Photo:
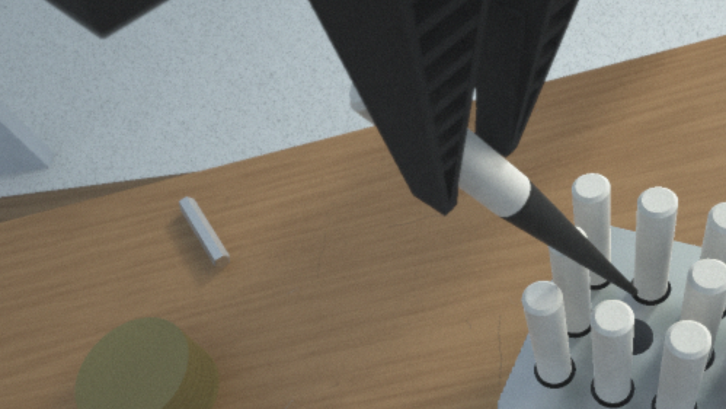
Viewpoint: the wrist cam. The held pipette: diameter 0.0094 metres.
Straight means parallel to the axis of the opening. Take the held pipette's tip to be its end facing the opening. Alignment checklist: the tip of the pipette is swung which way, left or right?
right
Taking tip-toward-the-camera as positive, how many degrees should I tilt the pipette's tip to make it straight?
7.6 degrees
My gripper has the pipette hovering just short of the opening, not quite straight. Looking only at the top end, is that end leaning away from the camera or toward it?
Toward the camera.
